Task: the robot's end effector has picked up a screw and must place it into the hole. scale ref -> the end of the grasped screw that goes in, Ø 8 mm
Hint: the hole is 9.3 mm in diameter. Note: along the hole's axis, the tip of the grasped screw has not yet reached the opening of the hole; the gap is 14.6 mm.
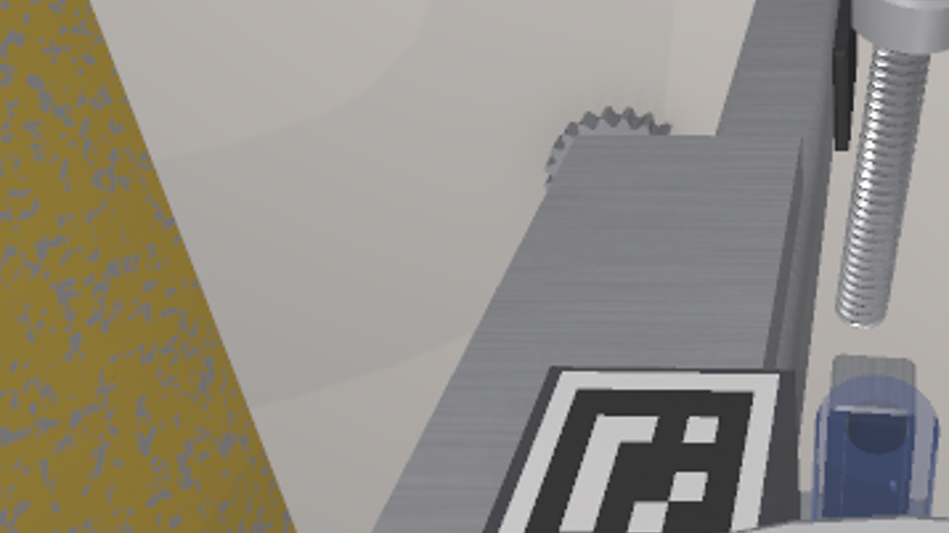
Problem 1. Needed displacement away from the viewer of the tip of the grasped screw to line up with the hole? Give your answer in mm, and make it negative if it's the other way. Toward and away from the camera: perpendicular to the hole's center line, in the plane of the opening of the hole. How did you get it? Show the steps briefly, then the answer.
Tip at [860, 309], hole at [877, 425]
Gap along the axis ≈ 14.6 mm
Pushed straight in, it lands at [855, 386]
Its miss has a component of 37.1 px away from the viewer
Scale that way ≈ 5.71 px/mm
Offset = 37.1 / 5.71 = 6.5 mm
=> -6.5

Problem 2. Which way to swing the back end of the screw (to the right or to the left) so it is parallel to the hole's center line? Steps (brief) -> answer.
Tip at [860, 309]
50 mm back along its center line: [908, 8]
If it were straight, that would be at [880, 5]
The difference has a component of 28.3 px to the right
At about 7.6 px/mm, that's 28.3 / 7.6 = 3.7 mm
Its back end leans asin(3.7 / 50) = 4° that way, so its tip points to the left
=> left

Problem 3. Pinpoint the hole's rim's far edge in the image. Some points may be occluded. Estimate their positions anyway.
[878, 399]

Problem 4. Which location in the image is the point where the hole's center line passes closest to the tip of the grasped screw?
[883, 346]
